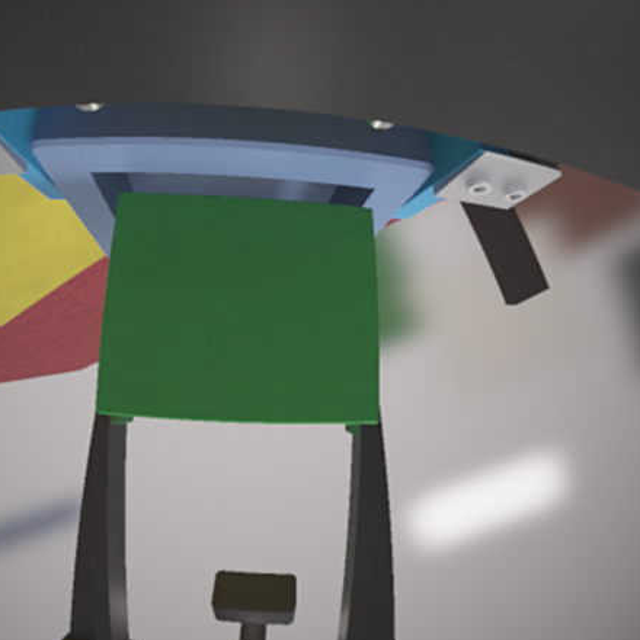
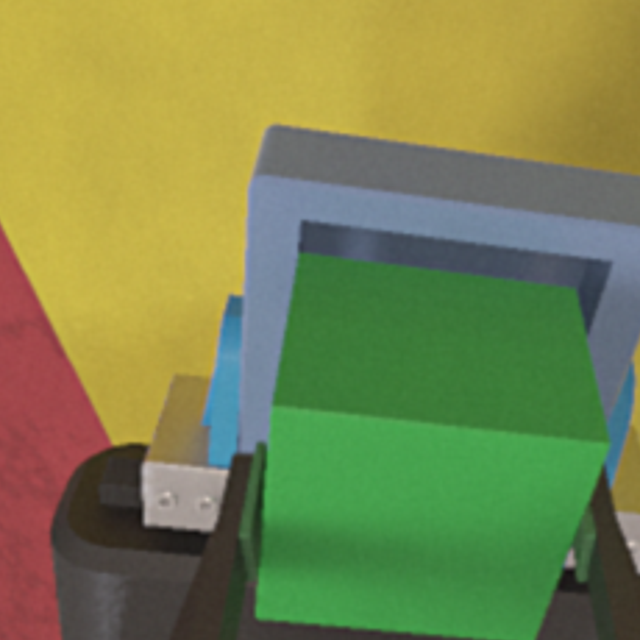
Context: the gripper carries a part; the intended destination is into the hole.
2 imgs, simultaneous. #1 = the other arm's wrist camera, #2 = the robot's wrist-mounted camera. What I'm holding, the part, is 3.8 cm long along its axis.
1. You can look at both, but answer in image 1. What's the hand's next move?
Shift the part 3 mm left. Then slide it straight in.
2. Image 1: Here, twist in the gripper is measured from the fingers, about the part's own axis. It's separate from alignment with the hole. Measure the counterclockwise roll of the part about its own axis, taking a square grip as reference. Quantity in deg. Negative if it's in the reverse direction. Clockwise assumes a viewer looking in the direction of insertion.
-9
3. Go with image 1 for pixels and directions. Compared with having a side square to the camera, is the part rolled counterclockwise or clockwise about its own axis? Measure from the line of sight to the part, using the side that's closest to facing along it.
clockwise
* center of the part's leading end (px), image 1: (241, 242)
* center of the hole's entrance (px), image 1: (229, 232)
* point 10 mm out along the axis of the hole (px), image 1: (227, 273)
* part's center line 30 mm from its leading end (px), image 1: (235, 376)
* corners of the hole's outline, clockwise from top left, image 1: (89, 172), (375, 188), (314, 272), (139, 262)
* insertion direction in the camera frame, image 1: [0.03, -0.97, 0.25]
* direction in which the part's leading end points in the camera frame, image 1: [0.03, -0.97, 0.24]
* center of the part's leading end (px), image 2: (417, 376)
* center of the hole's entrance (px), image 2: (433, 363)
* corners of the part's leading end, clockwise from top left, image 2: (298, 251), (575, 287), (515, 479), (281, 454)
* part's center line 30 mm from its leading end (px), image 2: (417, 498)
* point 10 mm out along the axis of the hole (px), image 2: (434, 399)
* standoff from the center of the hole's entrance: 3 mm
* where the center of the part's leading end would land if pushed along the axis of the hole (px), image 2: (417, 366)
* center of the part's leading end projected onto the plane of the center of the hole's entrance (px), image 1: (241, 231)
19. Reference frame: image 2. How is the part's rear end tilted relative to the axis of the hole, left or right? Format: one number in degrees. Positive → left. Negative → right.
0
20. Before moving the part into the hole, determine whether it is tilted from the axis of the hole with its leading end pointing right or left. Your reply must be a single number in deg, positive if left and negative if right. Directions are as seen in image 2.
0
